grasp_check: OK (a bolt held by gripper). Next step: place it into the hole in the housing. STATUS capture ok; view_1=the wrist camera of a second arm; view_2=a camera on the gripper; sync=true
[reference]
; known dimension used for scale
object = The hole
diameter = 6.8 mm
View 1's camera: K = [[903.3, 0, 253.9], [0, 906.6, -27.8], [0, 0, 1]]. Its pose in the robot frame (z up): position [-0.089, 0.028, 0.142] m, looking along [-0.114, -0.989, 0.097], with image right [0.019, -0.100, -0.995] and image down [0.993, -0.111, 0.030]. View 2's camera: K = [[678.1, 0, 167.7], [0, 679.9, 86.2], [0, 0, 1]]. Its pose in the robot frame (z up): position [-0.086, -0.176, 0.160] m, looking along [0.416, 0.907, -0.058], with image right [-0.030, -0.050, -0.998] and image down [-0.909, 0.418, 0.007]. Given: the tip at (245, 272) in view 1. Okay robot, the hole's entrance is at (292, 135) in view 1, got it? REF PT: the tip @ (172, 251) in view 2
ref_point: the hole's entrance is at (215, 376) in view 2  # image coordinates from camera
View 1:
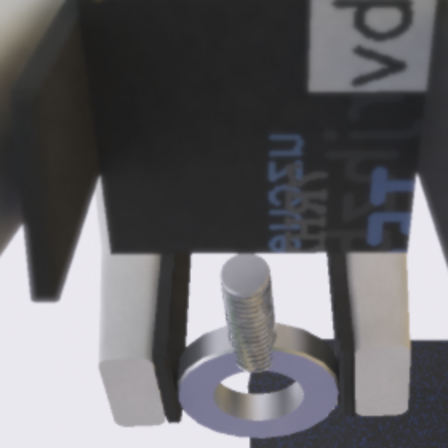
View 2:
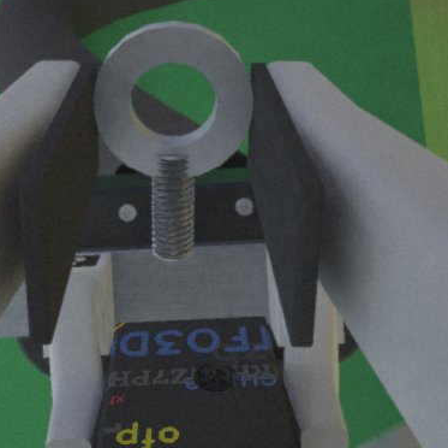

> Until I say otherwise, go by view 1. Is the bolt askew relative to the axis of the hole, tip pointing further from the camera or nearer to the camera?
Nearer
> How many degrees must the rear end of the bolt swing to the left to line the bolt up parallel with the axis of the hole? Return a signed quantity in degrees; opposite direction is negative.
3
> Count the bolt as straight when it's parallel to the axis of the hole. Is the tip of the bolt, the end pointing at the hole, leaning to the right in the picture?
No
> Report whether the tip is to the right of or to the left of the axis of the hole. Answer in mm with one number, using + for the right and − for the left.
-5.2
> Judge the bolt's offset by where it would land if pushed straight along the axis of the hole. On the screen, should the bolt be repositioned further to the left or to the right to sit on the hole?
It should be repositioned further to the right.
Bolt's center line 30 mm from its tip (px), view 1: (262, 414)
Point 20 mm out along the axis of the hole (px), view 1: (290, 268)
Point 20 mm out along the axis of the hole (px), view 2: (209, 253)
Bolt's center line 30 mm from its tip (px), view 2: (173, 46)
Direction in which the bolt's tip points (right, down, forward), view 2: [0.00, 0.96, 0.29]
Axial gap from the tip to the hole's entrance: 20.5 mm
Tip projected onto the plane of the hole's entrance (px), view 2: (180, 377)
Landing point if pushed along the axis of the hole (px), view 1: (241, 136)
